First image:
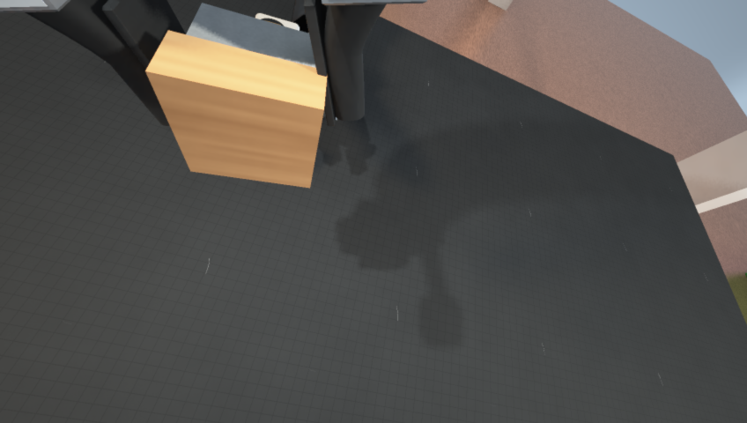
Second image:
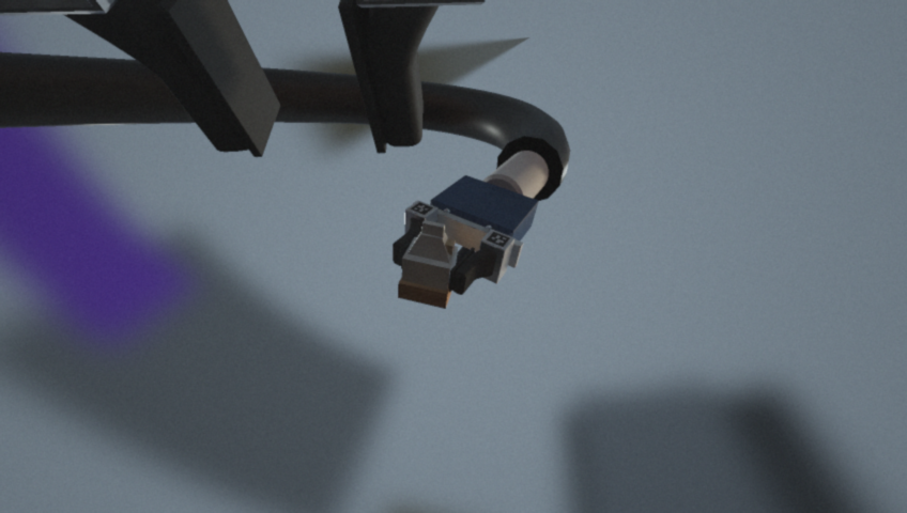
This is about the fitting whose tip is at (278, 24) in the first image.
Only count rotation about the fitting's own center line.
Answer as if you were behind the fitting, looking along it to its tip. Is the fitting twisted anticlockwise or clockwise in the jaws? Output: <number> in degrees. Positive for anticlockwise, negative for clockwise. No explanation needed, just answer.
-17.3
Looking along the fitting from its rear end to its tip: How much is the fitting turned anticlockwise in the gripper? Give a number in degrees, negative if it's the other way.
-17.3
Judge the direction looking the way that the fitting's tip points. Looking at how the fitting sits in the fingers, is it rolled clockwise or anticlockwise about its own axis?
Clockwise
